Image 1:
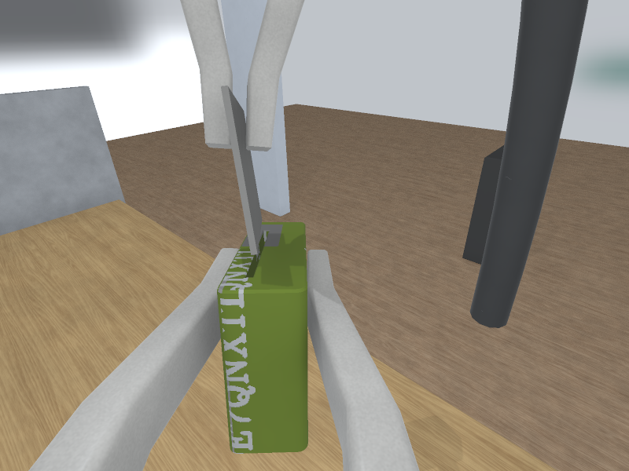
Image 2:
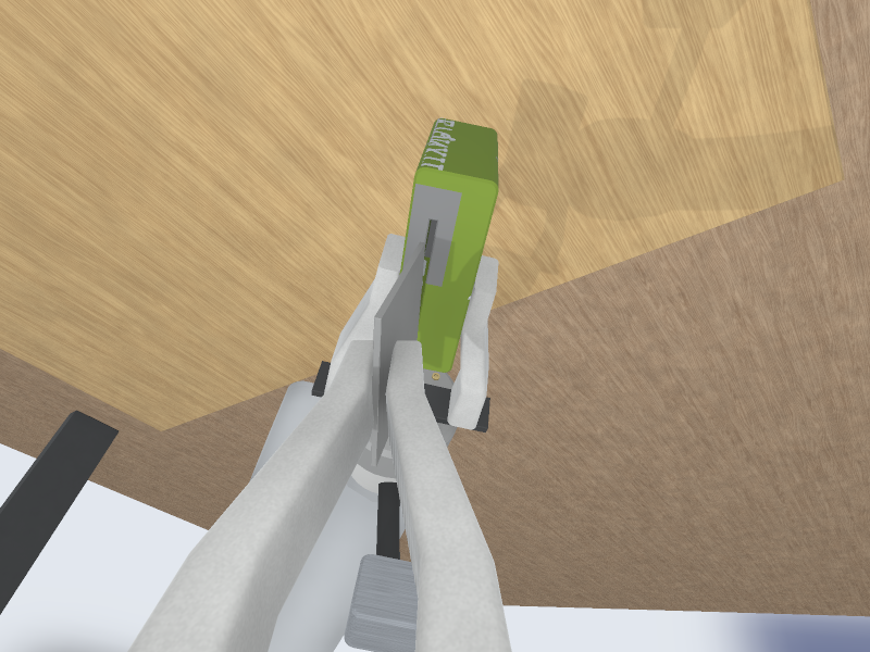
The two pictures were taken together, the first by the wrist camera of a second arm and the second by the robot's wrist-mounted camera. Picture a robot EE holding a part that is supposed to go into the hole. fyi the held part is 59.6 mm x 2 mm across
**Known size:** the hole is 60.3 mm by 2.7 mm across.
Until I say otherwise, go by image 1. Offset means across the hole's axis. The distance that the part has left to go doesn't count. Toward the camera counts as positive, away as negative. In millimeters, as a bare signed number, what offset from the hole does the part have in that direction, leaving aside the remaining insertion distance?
5

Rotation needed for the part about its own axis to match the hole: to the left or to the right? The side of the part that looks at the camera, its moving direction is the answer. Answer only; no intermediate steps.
left

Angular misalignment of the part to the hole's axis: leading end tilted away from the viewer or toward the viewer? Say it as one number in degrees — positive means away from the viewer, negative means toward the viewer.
-3

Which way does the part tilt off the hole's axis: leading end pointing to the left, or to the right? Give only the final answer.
right

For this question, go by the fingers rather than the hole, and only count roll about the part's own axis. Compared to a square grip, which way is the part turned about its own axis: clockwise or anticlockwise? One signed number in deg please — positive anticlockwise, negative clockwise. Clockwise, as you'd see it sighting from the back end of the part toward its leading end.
-5
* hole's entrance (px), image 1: (259, 249)
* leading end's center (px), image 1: (257, 234)
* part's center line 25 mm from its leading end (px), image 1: (247, 171)
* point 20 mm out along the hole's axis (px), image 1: (257, 202)
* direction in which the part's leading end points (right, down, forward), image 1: [0.13, 0.96, 0.24]
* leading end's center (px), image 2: (416, 313)
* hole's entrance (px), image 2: (420, 290)
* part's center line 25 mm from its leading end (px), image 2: (399, 350)
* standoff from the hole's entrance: 8 mm
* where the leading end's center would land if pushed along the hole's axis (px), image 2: (419, 301)
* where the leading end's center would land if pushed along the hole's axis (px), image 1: (258, 253)
